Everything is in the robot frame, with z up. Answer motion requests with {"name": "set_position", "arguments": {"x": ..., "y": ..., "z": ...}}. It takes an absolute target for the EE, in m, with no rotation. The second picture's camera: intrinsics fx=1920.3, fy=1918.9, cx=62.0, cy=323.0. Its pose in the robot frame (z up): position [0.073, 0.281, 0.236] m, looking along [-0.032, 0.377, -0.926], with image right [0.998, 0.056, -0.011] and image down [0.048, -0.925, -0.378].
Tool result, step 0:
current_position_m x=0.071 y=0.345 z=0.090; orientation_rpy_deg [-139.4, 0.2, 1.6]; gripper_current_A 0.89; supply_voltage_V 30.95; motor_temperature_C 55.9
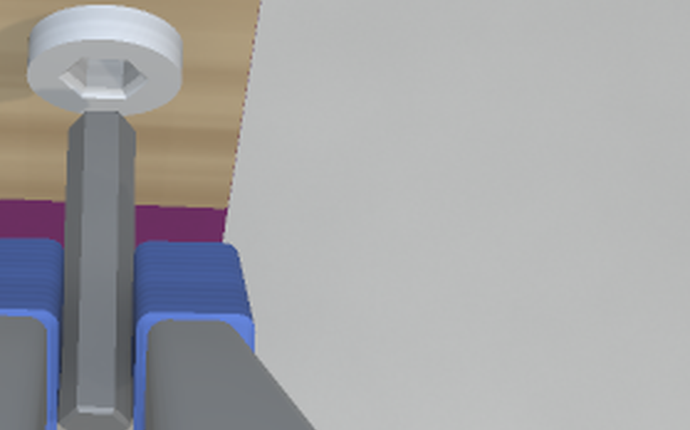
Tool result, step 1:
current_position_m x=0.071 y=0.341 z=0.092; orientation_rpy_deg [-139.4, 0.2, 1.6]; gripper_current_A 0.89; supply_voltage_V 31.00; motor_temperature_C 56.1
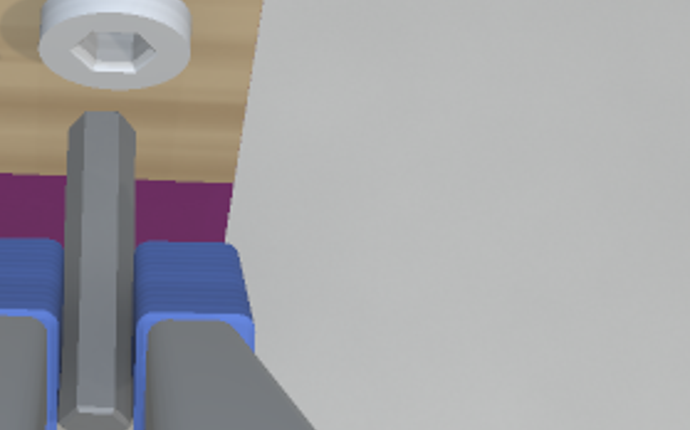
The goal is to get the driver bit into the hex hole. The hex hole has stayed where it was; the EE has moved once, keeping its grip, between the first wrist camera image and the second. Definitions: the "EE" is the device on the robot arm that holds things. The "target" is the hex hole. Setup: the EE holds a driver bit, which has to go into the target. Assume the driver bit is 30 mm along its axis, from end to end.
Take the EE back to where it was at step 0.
{"name": "set_position", "arguments": {"x": 0.071, "y": 0.345, "z": 0.090}}

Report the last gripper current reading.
0.89 A

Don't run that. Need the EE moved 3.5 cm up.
{"name": "set_position", "arguments": {"x": 0.071, "y": 0.341, "z": 0.127}}
